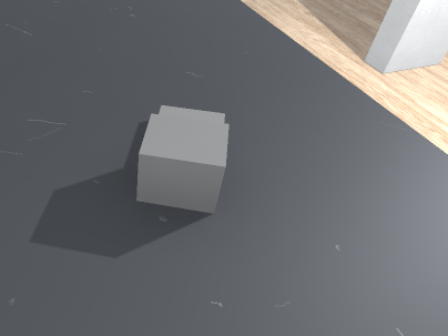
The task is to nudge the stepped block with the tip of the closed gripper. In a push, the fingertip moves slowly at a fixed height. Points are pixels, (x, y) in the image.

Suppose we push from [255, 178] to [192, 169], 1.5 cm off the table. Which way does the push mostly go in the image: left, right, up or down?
left

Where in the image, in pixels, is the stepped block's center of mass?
[184, 154]

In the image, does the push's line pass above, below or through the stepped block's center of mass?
Below it

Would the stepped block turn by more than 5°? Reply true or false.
true
